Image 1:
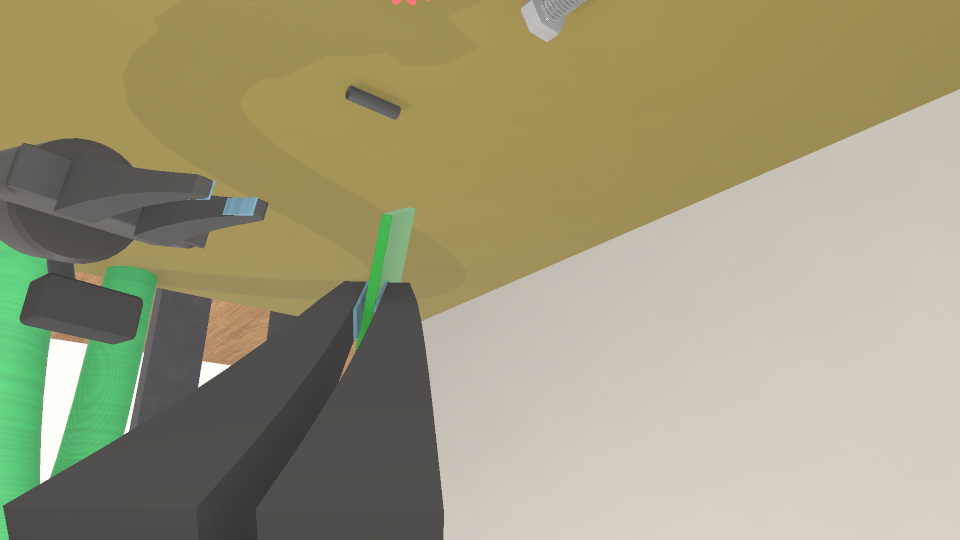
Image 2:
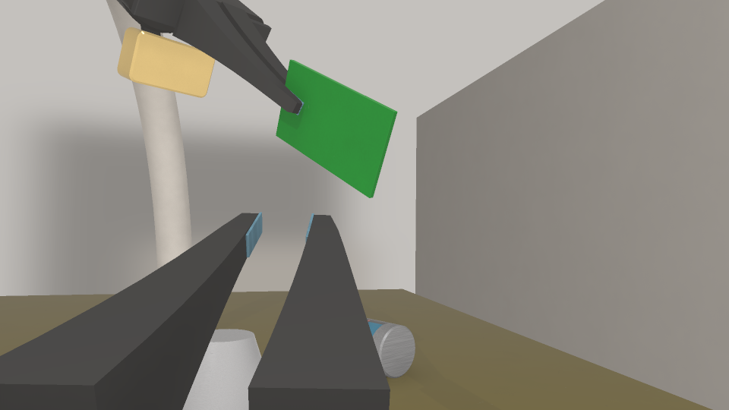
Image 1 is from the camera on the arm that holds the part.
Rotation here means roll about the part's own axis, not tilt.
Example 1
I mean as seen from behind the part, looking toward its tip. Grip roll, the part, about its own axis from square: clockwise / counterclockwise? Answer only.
clockwise
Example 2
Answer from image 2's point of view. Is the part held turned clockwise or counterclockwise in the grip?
counterclockwise
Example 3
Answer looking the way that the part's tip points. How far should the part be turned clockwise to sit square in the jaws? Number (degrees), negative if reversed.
-10
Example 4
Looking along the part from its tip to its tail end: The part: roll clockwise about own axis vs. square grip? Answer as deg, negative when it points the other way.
-10
